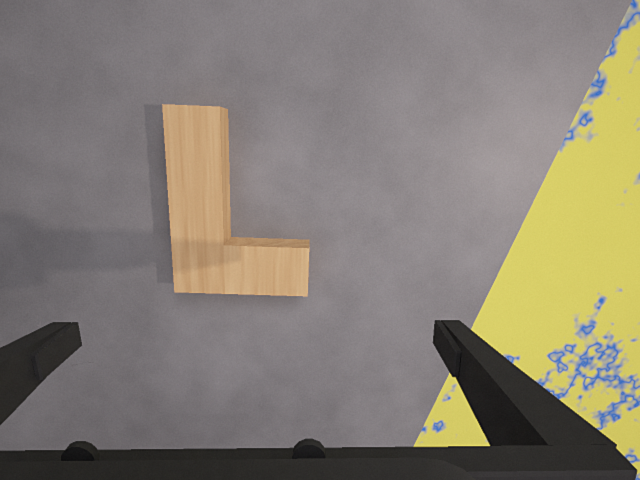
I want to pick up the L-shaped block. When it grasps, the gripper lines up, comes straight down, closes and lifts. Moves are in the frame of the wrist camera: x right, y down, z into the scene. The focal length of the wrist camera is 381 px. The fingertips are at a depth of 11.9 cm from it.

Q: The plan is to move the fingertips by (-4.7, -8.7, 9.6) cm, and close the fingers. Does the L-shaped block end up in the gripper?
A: Yes.

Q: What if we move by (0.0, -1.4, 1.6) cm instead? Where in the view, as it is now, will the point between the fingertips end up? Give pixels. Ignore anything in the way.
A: (265, 281)

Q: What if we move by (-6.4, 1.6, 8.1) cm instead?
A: (160, 325)
